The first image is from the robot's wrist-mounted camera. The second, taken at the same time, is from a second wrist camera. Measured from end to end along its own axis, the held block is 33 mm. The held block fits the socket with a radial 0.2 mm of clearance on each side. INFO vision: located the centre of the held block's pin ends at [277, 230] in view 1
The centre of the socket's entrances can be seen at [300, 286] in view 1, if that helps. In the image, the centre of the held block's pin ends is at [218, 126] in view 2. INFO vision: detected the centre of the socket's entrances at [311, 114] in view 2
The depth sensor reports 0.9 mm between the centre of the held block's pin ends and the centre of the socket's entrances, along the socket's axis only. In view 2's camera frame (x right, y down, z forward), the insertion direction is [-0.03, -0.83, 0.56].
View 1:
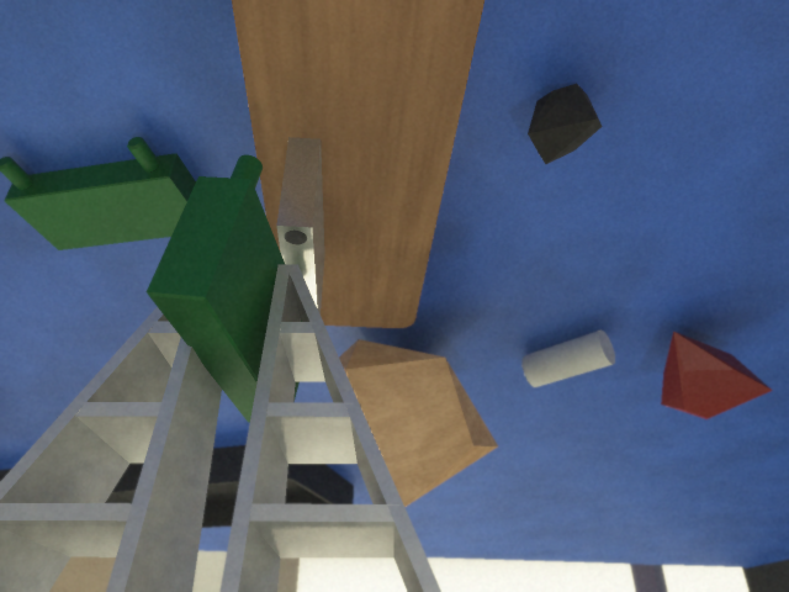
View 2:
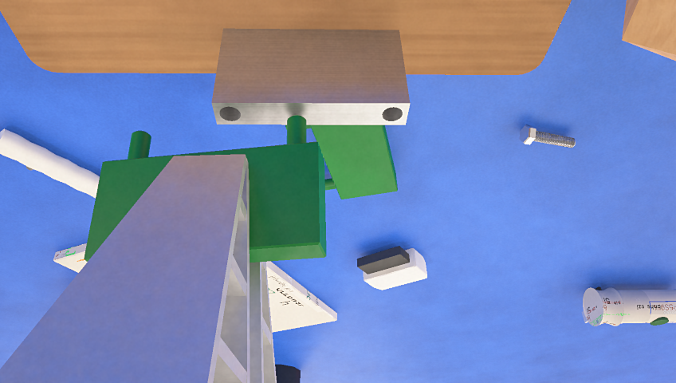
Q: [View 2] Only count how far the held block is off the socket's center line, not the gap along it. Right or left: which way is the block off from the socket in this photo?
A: It's off to the left.
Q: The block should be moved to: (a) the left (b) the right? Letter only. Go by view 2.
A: b
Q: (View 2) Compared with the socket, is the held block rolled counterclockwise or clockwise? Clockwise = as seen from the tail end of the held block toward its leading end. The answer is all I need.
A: Counterclockwise
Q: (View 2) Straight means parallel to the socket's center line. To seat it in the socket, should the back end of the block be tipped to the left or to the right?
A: left
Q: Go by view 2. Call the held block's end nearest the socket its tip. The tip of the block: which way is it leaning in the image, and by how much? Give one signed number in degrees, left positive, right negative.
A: 2°
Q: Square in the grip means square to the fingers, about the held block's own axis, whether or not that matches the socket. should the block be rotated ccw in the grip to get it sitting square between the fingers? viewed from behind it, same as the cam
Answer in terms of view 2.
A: no
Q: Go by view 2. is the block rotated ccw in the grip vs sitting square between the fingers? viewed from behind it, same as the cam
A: yes
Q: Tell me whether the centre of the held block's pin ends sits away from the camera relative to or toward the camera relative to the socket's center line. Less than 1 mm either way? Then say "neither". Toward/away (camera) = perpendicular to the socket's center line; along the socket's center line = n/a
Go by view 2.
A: Away
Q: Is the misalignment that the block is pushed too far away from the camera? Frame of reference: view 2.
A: Yes
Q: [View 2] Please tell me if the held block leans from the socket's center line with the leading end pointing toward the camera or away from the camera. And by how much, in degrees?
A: Toward, 9°
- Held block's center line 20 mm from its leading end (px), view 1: [250, 311]
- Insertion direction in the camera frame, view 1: [0.00, -0.85, 0.53]
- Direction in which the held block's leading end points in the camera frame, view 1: [0.15, -0.83, 0.53]
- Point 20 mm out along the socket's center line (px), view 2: [311, 183]
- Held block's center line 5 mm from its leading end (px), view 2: [216, 144]
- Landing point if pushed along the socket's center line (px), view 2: [218, 123]
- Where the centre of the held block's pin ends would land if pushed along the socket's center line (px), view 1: [278, 227]
